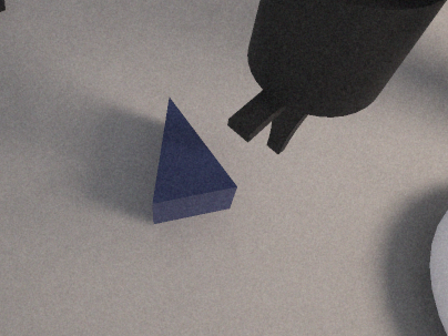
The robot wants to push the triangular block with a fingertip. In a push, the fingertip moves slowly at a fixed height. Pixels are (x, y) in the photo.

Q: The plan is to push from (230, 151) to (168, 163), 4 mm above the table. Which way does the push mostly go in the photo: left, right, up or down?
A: left

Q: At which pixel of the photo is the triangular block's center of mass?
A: (184, 171)

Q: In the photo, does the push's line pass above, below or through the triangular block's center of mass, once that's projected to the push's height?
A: Above it

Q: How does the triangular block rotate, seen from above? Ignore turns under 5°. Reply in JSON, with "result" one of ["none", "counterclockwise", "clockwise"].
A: {"result": "counterclockwise"}
